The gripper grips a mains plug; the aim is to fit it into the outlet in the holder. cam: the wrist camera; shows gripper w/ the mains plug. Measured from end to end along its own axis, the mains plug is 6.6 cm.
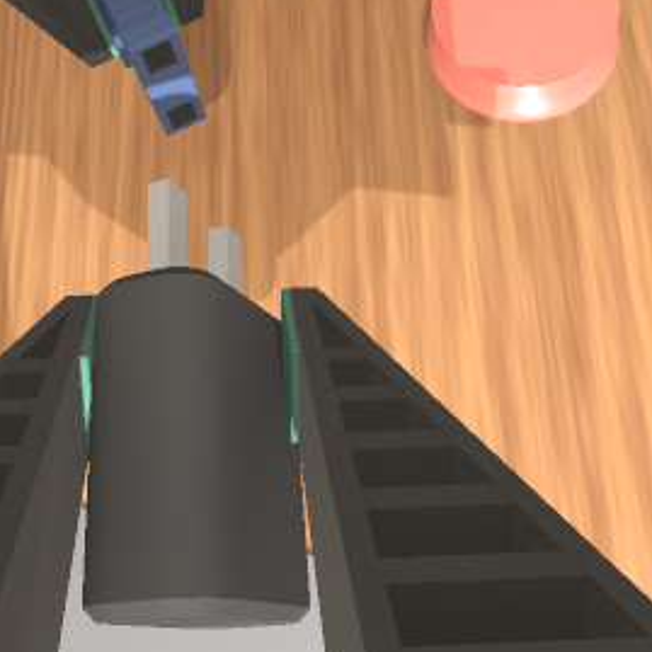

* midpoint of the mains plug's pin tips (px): [197, 209]
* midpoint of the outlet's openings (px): [171, 88]
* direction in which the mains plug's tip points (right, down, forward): [-0.04, -0.85, 0.53]
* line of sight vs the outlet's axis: 58°
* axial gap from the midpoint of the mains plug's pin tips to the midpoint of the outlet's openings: 21 mm
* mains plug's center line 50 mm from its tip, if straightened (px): [325, 472]
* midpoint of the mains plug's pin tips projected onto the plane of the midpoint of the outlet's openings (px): [153, 119]

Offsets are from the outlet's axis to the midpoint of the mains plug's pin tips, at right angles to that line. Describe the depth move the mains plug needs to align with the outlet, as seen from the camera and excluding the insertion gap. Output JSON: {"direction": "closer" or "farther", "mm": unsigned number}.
{"direction": "closer", "mm": 8}

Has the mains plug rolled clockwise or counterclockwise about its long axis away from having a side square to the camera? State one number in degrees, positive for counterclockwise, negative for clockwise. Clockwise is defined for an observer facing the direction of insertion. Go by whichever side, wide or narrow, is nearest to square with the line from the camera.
28

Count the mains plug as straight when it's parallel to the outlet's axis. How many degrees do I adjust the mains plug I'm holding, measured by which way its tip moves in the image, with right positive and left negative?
-22°

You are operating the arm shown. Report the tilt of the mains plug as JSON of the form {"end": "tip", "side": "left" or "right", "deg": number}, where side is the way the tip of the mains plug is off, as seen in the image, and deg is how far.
{"end": "tip", "side": "right", "deg": 22}

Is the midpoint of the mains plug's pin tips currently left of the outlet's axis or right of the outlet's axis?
left

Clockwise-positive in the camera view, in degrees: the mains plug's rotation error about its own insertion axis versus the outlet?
-18°

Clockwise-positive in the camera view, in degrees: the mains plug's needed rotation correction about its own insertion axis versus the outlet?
18°

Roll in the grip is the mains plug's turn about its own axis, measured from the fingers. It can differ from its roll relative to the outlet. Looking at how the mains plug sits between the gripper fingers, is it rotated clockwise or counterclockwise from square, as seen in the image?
Counterclockwise
